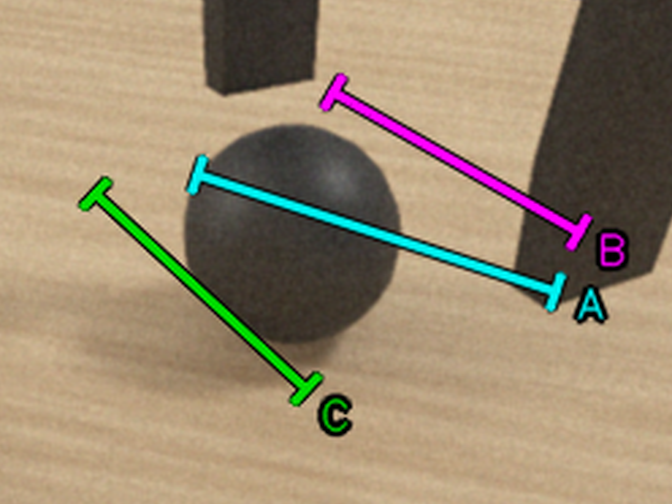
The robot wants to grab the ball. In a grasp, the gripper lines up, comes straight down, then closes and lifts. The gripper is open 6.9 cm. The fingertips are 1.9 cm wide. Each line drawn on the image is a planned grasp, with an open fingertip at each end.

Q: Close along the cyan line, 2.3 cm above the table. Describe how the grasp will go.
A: It's held firmly, and lifts cleanly.
